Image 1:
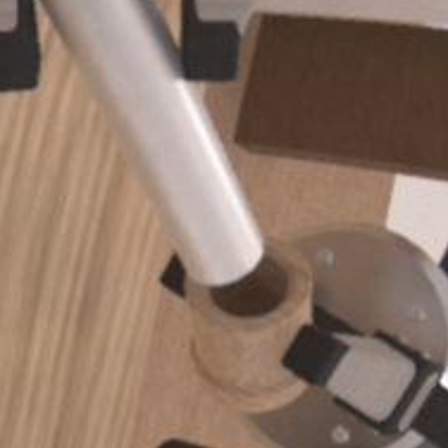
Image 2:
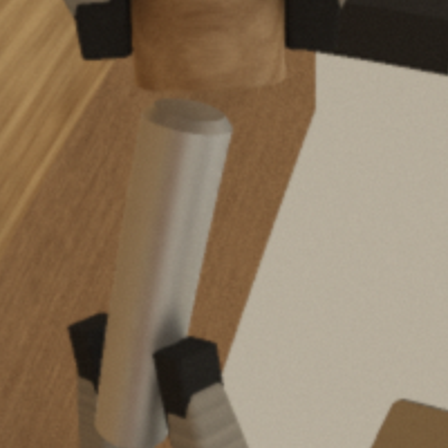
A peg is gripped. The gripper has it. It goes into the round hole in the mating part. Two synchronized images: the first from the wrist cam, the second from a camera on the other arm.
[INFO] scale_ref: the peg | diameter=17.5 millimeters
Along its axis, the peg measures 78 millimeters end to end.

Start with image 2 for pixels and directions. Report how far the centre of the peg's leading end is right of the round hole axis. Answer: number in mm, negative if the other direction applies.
-4
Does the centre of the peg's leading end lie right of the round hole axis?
No
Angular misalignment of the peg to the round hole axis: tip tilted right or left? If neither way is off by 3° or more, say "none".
Right
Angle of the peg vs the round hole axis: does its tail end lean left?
Yes
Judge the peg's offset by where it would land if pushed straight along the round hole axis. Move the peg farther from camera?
No
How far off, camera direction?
2 mm too far from the camera.
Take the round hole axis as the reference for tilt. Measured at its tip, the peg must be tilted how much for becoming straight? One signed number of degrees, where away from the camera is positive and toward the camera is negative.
+7°
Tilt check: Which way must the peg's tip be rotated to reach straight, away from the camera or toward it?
The tip must be rotated 7° away from the camera.
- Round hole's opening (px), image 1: (247, 280)
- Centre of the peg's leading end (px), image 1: (227, 260)
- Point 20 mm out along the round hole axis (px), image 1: (242, 218)
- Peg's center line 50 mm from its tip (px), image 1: (134, 71)
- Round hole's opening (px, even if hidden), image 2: (210, 81)
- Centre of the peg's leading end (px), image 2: (189, 109)
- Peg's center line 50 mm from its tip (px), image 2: (146, 332)
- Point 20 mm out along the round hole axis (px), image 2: (214, 185)
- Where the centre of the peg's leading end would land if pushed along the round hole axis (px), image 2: (188, 81)
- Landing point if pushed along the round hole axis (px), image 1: (229, 275)
